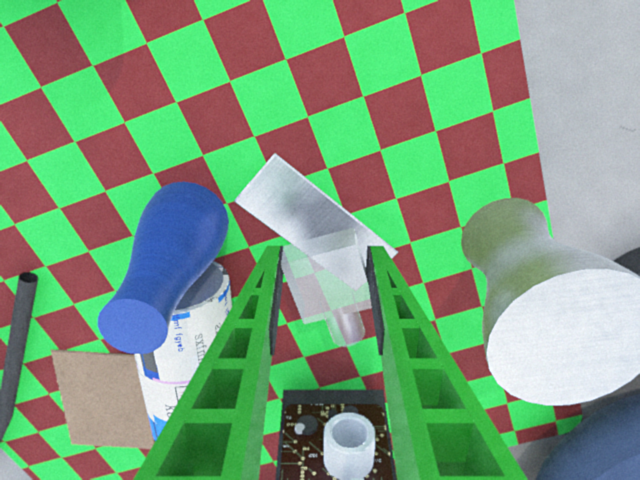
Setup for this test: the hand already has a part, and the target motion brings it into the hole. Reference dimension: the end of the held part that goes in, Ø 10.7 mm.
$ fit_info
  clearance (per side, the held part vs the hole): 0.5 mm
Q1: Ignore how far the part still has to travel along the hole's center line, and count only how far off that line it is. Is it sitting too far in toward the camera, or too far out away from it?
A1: Too far out away from it
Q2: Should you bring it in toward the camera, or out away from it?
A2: In toward the camera
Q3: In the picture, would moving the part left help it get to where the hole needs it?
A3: No
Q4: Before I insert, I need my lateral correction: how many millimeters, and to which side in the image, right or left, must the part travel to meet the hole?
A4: 1.4 mm, right
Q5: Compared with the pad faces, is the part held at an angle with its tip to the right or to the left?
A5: right
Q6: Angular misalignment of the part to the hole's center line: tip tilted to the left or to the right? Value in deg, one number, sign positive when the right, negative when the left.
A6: 17
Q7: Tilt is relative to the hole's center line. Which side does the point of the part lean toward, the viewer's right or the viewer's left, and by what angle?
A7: The viewer's right, 17°
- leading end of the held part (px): [349, 335]
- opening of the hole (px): [349, 431]
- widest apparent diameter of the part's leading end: 32 px
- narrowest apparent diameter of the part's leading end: 20 px
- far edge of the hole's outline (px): [350, 417]
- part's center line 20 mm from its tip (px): [331, 285]
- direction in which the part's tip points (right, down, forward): [0.29, 0.84, 0.46]
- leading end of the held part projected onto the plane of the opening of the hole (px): [346, 402]
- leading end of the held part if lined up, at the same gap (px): [352, 362]
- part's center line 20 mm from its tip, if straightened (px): [350, 283]
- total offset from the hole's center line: 12.4 mm
